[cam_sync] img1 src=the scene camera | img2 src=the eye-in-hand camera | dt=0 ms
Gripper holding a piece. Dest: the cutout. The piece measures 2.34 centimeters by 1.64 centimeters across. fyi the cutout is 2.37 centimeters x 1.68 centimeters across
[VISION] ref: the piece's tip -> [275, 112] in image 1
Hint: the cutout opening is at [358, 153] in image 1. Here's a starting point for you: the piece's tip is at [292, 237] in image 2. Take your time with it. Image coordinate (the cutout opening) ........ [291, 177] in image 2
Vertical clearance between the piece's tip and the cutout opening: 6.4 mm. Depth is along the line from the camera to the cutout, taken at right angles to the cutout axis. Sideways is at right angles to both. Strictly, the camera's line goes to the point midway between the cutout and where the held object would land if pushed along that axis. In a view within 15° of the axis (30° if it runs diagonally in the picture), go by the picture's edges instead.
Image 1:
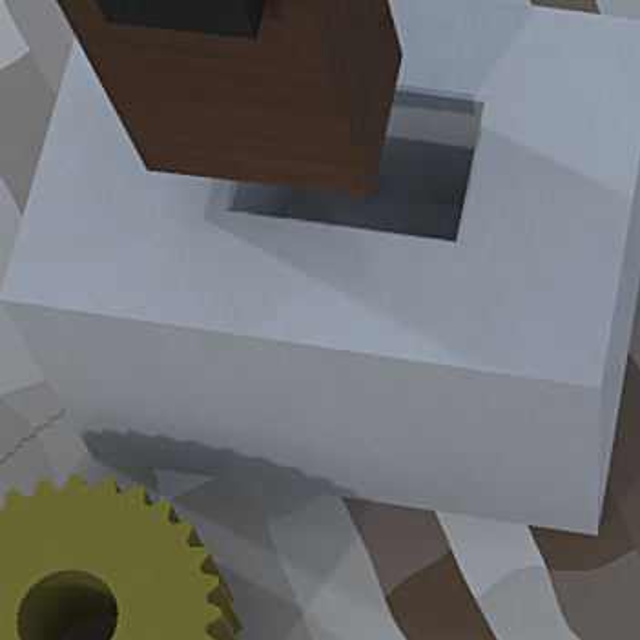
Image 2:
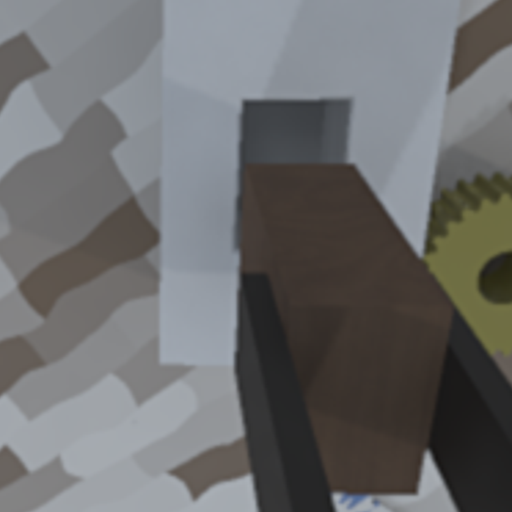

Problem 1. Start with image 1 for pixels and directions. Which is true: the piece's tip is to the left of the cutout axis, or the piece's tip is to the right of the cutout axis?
left
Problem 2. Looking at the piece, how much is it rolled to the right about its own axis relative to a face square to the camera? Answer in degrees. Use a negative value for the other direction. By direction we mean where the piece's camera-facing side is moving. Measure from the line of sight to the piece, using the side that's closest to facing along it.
-30.7
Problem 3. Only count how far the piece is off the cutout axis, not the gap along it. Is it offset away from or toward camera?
Away
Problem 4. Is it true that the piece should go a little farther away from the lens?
No
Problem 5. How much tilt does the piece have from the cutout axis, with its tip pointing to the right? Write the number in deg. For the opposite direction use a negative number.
3.6
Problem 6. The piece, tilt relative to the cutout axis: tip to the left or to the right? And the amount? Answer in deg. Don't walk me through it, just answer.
right, 3.6 degrees
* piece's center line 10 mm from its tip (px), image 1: [255, 61]
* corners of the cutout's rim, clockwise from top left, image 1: [264, 69], [484, 100], [455, 239], [230, 207]
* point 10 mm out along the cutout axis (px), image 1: [349, 103]
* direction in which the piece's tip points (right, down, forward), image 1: [0.06, 0.36, 0.93]
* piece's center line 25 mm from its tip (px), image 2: [317, 301]
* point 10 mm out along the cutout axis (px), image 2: [298, 192]
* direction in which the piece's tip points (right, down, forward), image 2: [0.05, -0.52, 0.85]
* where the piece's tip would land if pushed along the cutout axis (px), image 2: [288, 226]
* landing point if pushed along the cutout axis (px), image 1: [284, 143]
